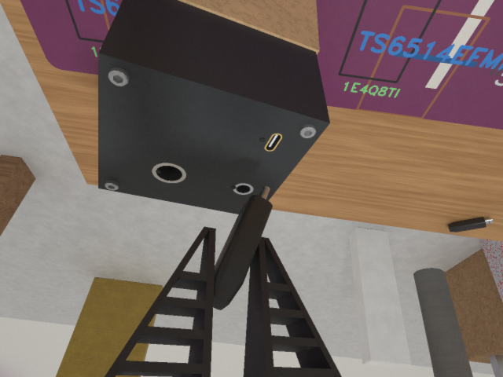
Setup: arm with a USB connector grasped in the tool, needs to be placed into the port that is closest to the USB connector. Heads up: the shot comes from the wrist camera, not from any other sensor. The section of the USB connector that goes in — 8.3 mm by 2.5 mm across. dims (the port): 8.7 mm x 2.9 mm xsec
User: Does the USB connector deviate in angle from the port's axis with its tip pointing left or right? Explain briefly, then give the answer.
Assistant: Tip at [263, 192]
30 mm back along its center line: [231, 265]
If it were straight, that would be at [265, 275]
The difference has a component of 32.6 px left
At about 3.38 px/mm, that's 32.6 / 3.38 = 9.6 mm
Its rear end leans asin(9.6 / 30) = 19° that way, so its tip points right
Answer: Right

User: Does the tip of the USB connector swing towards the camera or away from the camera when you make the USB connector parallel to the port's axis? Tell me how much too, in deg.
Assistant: Towards, 9°

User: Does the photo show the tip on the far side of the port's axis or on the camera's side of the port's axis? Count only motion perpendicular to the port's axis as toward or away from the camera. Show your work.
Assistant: Tip at [263, 192], port at [273, 142]
Gap along the axis ≈ 14.9 mm
Pushed straight in, it lands at [262, 159]
Its miss has a component of 16.4 px away from the camera
Scale that way ≈ 1.8 px/mm
Offset = 16.4 / 1.8 = 9.1 mm
Answer: Far side

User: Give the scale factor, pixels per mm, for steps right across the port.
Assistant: 2.8

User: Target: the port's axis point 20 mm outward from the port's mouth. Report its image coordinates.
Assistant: [275, 189]

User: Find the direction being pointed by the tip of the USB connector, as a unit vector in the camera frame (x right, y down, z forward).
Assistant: [0.32, -0.70, 0.64]

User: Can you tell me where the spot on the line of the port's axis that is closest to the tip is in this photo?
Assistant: [275, 176]

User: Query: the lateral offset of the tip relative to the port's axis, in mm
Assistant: 10.1 mm
